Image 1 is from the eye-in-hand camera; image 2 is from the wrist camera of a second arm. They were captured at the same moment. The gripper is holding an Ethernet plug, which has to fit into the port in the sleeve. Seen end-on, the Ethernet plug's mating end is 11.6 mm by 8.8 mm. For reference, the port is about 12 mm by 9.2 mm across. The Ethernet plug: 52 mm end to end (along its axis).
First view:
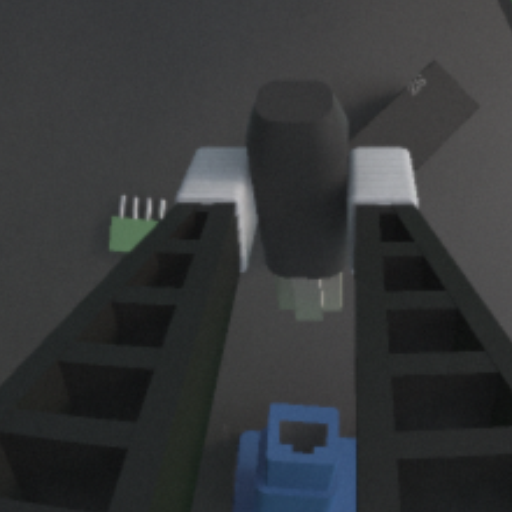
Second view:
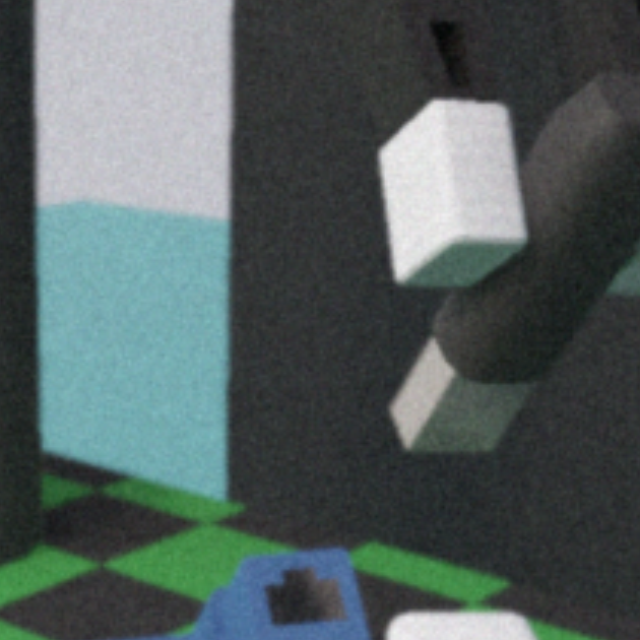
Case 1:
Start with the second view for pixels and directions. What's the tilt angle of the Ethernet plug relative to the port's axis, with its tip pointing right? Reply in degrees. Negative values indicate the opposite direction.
-6.1
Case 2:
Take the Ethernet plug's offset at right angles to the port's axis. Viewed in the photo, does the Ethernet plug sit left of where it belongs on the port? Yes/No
No
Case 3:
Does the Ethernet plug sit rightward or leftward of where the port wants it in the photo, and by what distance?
Rightward, 3.6 mm
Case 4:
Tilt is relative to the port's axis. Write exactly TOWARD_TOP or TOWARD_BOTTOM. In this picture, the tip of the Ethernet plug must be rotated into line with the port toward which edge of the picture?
TOWARD_TOP
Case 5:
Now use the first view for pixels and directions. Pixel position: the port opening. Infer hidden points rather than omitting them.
[303, 433]
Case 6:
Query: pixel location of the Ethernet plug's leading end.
[310, 295]
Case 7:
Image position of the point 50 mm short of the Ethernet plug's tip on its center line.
[295, 112]
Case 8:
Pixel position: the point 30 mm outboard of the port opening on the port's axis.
[316, 367]
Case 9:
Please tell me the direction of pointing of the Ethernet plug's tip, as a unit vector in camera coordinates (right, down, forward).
[0.00, 0.72, 0.69]
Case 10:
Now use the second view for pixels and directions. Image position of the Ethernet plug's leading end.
[440, 431]
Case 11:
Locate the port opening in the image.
[305, 602]
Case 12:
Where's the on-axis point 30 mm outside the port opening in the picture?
[359, 516]
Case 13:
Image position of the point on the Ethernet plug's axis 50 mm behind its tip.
[634, 118]
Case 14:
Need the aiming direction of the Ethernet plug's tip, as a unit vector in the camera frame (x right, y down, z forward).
[-0.25, 0.61, 0.75]
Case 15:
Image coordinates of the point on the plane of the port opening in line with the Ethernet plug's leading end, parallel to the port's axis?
[328, 601]
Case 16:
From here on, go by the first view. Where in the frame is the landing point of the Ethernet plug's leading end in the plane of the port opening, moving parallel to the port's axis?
[288, 431]
